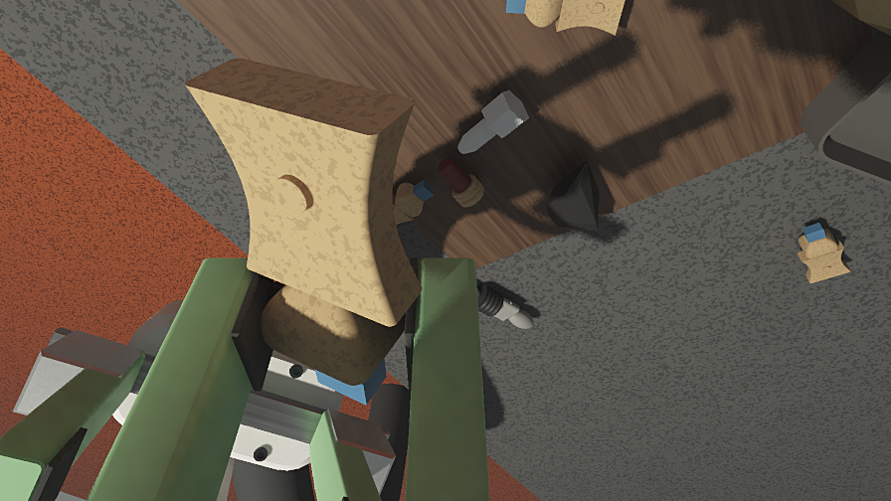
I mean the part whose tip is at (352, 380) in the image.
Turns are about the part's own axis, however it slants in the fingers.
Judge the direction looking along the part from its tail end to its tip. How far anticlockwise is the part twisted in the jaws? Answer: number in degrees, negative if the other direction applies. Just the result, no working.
-27

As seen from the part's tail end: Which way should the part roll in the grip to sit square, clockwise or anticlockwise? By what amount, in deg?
27° anticlockwise

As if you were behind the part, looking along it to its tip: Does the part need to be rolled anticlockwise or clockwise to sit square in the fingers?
Anticlockwise

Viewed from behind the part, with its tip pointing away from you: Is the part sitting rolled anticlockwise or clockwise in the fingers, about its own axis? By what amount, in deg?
27° clockwise
